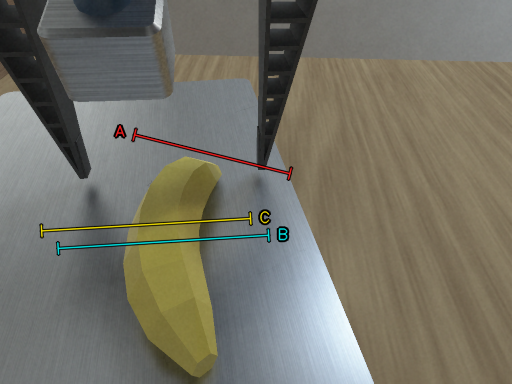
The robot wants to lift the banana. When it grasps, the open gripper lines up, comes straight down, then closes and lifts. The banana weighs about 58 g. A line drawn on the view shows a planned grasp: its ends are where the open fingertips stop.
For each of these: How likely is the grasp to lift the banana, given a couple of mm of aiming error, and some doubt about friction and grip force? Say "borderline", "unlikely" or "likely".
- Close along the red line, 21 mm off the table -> unlikely
